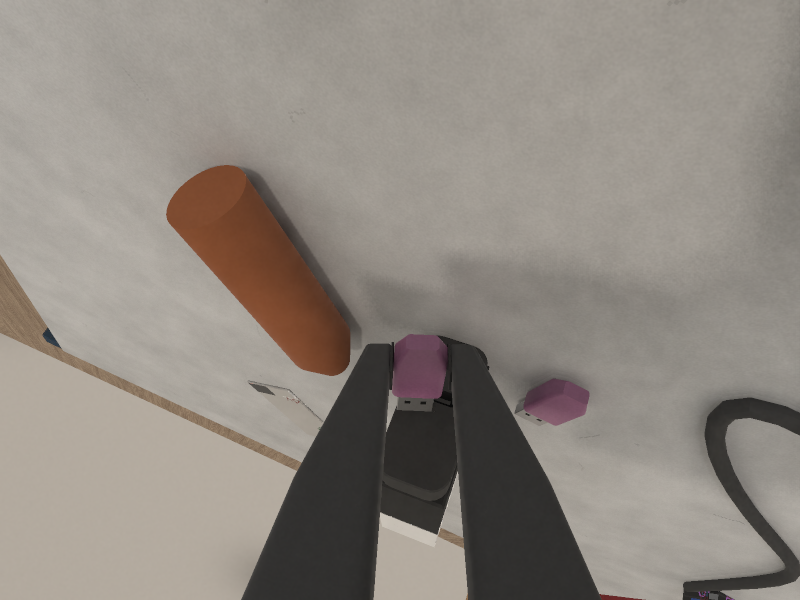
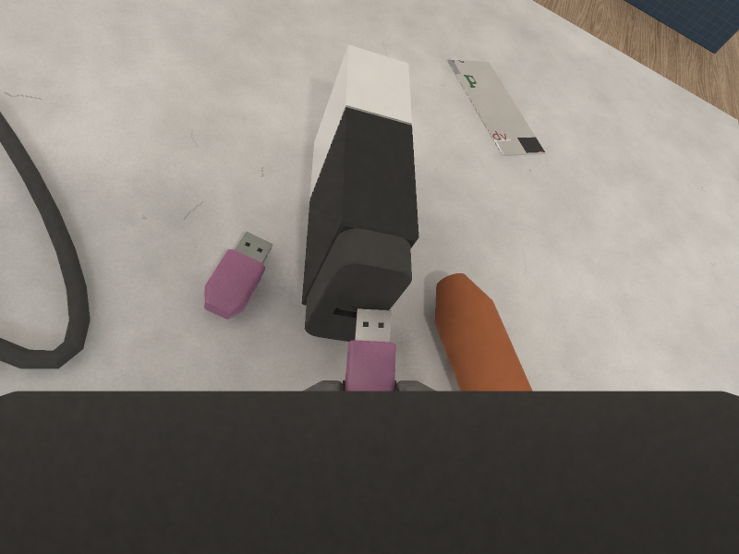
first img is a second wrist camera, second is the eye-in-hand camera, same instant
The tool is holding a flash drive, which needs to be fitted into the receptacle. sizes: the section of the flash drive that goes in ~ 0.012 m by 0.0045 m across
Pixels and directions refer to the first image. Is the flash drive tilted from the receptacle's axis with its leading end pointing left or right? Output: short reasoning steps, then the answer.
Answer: Leading end at (414, 405)
30 mm back along its center line: (421, 355)
If it were straight, that would be at (414, 370)
The difference has a component of 5.2 px right
At about 3.31 px/mm, that's 5.2 / 3.31 = 1.6 mm
Its rear end leans asin(1.6 / 30) = 3° that way, so its leading end points left
Final answer: left
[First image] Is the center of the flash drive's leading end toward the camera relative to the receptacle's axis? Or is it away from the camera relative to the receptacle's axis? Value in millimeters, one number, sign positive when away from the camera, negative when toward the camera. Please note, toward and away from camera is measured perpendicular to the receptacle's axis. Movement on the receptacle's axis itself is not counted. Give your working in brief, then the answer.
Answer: The first image: leading end at (414, 405), receptacle at (438, 395)
The second image: leading end at (374, 311), receptacle at (351, 313)
Let g be the gap along the axis, d the offset away from the first image's camera, and s the offset to the right in the first image
s ≈ -8.1 mm
In the first image it looks -4.2 mm out along the axis: 0.36 g + 0.93 d + 0.05 s = -4.2
In the second image it looks -1.0 mm out along the axis: 0.88 g + 0.47 d - 0.01 s = -1.0
Solving: g = 1.2 mm, d = -4.5 mm
Final answer: -4.5
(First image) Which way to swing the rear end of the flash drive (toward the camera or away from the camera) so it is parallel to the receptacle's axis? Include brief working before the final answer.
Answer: Leading end at (414, 405)
30 mm back along its center line: (421, 355)
If it were straight, that would be at (414, 370)
The difference has a component of 16.1 px away from the camera
At about 3.03 px/mm, that's 16.1 / 3.03 = 5.3 mm
Its rear end leans asin(5.3 / 30) = 10° that way, so its leading end points toward the camera
Final answer: toward
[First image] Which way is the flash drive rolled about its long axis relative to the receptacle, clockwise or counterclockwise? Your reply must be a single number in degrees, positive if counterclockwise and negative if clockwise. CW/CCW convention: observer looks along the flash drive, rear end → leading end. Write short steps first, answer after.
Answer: Across its leading end, its midline runs from (396, 404) to (431, 406)
Matched to the receptacle, that would run from (397, 399) to (430, 411)
So it's rolled about 19° counterclockwise
Final answer: +19
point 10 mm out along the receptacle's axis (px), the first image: (439, 384)
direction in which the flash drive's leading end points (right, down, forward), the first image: [-0.05, 0.65, 0.76]
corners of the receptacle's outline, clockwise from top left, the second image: (336, 307), (369, 313), (365, 319), (332, 314)
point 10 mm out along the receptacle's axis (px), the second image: (350, 338)
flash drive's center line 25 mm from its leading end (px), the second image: (369, 382)
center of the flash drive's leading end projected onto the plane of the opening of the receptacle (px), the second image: (374, 308)
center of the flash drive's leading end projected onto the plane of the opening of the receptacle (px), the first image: (414, 406)
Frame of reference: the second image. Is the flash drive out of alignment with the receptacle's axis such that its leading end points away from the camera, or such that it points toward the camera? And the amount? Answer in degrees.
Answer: toward, 10 degrees
